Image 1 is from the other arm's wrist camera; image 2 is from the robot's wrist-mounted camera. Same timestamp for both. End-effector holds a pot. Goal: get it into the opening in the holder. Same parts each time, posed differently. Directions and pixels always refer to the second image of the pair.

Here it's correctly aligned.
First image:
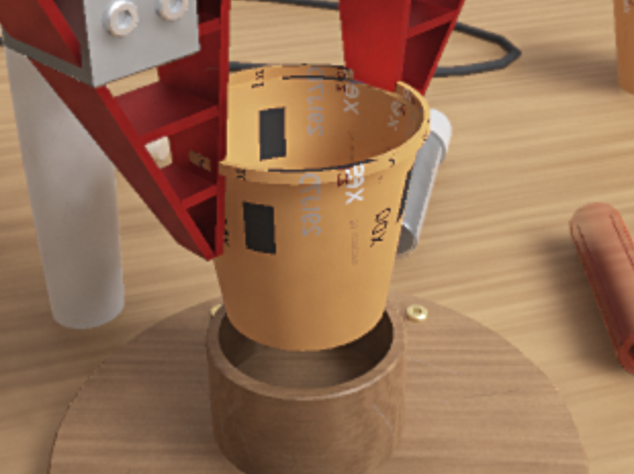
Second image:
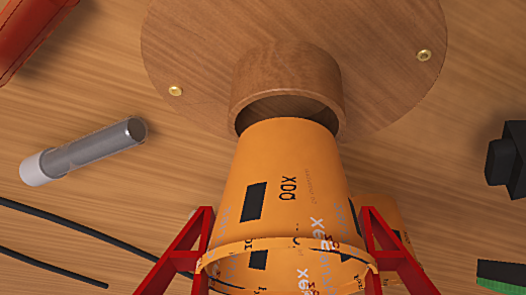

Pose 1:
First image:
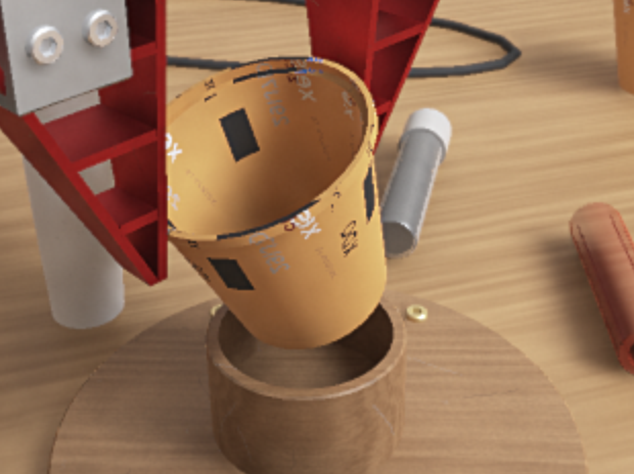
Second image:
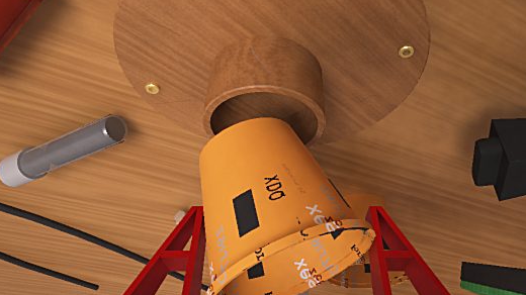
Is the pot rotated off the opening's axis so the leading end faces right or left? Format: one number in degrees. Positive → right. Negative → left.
-21.4
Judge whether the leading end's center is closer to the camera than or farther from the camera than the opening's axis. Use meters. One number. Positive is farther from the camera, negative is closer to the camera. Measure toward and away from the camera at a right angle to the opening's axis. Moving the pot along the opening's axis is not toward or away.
+0.0037
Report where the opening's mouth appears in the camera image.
(264, 126)
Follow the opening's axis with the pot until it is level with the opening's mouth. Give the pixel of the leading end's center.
(248, 132)
